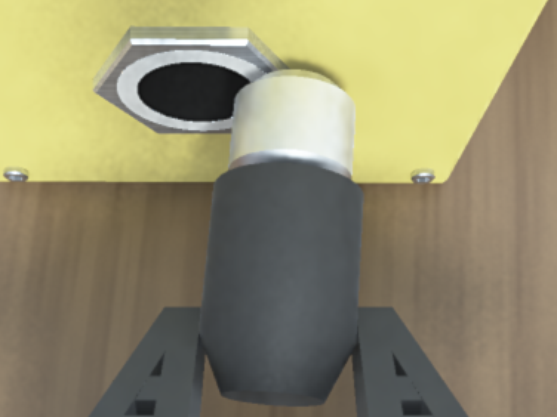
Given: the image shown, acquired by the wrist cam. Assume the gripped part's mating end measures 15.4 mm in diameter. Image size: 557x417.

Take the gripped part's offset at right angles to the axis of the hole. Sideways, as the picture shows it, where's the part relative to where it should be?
Too far right
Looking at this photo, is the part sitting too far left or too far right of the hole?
It's sitting too far right.
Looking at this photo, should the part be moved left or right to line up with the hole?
It should be moved left.
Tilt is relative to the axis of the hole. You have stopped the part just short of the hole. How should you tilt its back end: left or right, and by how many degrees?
Right, 4°
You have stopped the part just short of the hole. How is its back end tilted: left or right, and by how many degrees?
Left, 4°
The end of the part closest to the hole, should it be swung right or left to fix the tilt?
It should be swung left.
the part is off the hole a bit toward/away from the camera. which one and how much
toward, 4 mm
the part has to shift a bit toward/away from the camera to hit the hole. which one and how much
away, 4 mm
